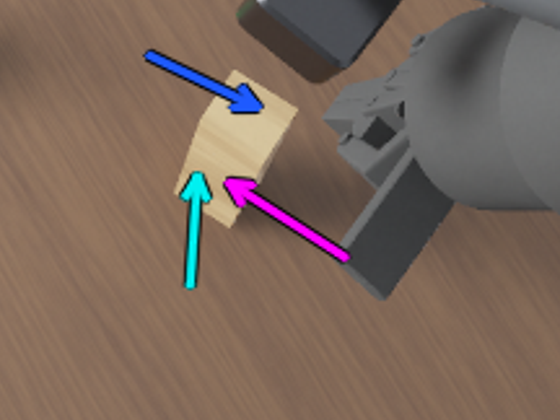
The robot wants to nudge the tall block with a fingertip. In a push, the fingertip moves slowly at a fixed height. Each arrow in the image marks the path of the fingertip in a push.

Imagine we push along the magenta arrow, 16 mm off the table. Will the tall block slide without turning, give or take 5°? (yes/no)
yes
